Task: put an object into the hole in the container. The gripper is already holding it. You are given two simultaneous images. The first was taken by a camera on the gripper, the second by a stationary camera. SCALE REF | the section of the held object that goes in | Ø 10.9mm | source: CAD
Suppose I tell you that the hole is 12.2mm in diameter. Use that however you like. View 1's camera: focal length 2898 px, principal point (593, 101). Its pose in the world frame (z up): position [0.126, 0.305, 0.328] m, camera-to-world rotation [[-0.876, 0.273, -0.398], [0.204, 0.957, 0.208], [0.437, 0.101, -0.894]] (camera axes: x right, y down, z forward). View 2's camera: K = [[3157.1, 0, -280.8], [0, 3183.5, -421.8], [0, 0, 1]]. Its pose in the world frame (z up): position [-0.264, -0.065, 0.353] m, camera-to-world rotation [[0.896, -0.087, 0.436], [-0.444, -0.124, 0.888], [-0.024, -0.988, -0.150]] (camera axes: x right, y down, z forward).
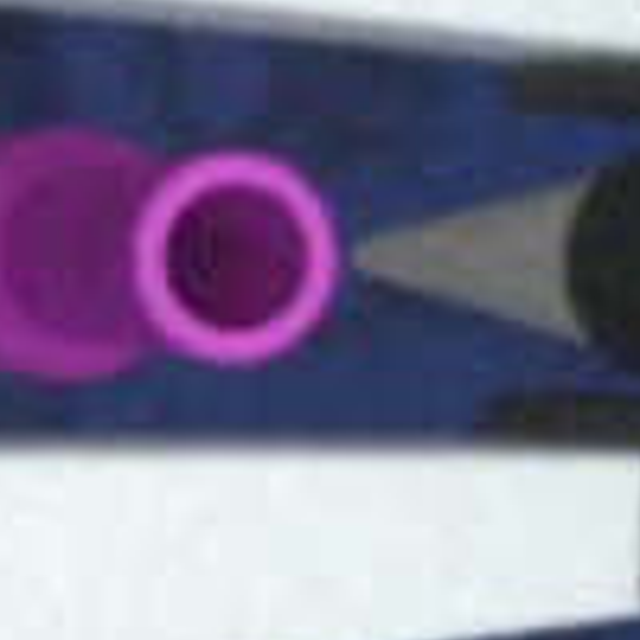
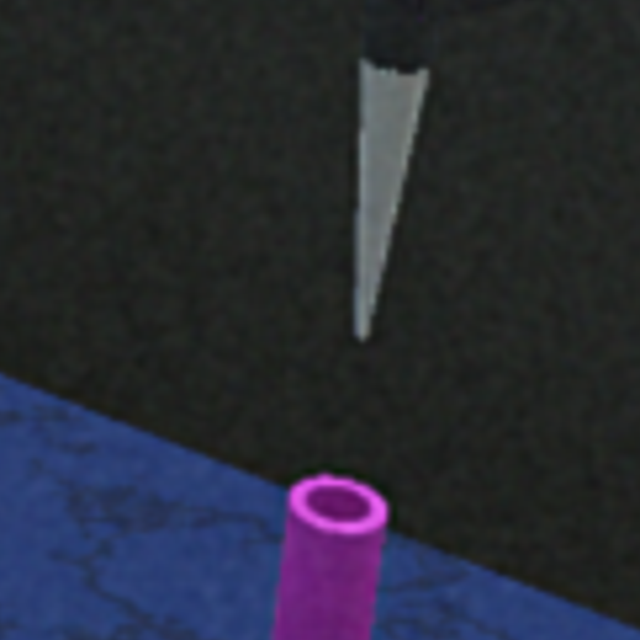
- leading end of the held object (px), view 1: (367, 255)
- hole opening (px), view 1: (237, 257)
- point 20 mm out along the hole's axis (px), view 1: (310, 259)
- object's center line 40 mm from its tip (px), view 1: (585, 260)
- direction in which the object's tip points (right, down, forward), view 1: [-0.38, 0.04, 0.92]
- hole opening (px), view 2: (338, 503)
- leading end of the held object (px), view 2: (360, 334)
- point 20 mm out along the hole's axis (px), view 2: (351, 402)
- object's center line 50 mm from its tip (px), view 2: (395, 66)
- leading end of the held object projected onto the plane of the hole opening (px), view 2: (338, 504)
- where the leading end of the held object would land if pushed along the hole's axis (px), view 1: (237, 253)
